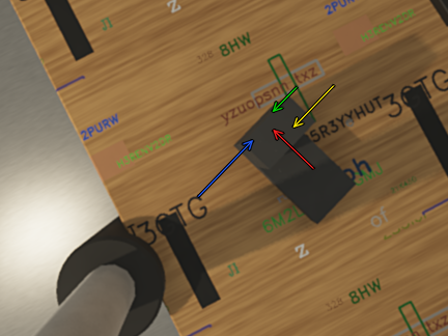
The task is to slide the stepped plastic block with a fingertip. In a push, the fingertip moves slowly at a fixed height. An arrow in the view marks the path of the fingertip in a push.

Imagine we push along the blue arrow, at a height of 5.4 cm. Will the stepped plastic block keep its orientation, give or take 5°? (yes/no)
no
